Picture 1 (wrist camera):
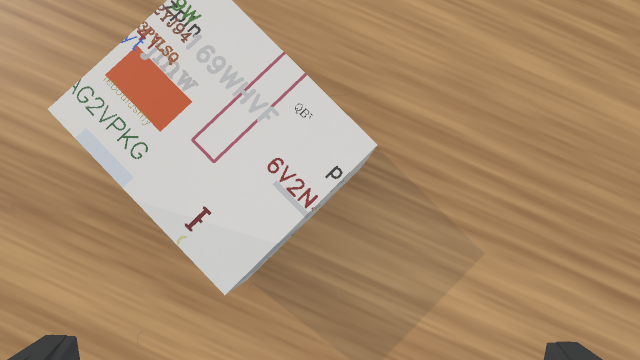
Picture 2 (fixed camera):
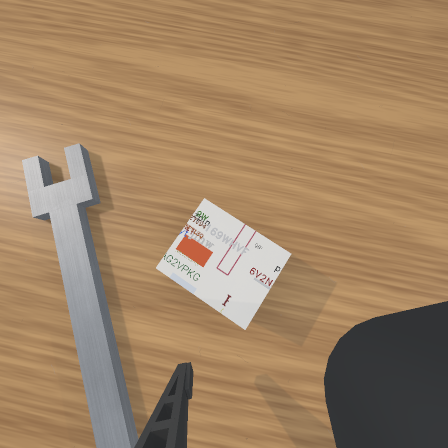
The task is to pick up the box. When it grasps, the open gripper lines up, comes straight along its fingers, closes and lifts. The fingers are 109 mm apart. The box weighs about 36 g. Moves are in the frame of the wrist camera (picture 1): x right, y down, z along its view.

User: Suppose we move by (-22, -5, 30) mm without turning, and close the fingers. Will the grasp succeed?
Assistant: No

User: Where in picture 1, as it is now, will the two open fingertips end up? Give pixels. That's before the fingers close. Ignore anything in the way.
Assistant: (53, 297) and (425, 302)

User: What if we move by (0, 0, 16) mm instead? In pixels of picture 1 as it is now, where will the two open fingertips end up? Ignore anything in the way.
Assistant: (107, 328) and (517, 333)

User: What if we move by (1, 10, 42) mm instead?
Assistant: (144, 335) and (489, 339)

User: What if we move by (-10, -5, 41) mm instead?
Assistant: (109, 290) and (456, 295)
